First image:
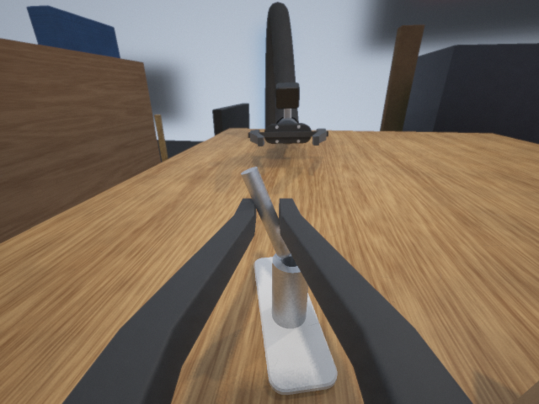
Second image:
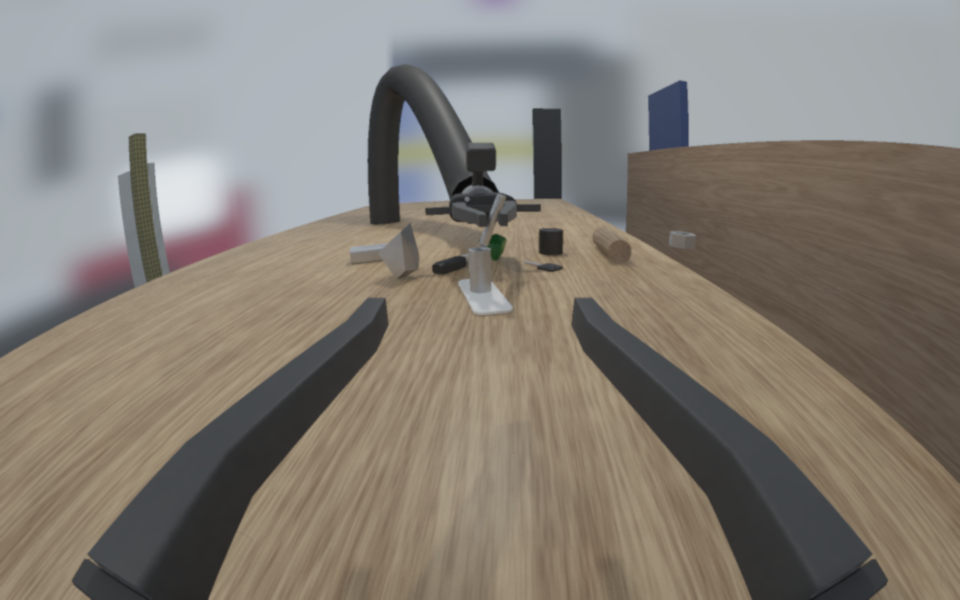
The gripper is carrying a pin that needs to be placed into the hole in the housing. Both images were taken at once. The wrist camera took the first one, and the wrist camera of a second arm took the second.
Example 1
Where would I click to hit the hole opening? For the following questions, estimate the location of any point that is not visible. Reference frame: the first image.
(291, 260)
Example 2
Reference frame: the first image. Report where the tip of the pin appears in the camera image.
(286, 256)
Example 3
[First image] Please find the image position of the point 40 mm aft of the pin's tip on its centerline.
(254, 182)
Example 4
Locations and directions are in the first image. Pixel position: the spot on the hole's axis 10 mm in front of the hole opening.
(292, 242)
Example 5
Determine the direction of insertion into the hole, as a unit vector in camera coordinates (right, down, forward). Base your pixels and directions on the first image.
[0.00, 0.92, 0.40]
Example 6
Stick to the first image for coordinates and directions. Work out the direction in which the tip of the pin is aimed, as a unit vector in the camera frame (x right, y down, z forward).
[0.37, 0.87, 0.33]
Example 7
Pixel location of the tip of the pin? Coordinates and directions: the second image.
(482, 246)
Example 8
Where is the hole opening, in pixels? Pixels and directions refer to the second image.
(479, 249)
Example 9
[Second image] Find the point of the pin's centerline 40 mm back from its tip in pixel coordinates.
(499, 201)
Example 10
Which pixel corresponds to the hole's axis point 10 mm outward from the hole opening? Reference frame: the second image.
(479, 237)
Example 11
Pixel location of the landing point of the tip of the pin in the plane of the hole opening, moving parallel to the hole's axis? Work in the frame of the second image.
(482, 249)
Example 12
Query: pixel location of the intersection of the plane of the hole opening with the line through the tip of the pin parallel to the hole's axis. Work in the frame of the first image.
(285, 260)
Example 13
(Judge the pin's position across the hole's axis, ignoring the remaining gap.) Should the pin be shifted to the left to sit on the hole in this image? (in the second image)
Yes
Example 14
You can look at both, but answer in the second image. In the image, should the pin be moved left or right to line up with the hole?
Left
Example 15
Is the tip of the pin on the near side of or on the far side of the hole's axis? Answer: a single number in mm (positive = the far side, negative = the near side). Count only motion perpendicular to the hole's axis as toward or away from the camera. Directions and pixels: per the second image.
0.2
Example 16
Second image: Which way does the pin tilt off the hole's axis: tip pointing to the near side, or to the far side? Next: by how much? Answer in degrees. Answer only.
Far side, 2 degrees
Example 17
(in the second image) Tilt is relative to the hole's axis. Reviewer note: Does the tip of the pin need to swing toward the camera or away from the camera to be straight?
The tip needs to swing 2° toward the camera.
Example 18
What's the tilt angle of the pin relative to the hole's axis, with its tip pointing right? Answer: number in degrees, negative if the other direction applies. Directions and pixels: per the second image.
-22
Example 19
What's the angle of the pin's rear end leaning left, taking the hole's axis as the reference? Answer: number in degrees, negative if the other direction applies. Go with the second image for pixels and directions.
-22
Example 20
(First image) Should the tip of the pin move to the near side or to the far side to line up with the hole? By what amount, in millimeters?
Far side, 0.3 mm
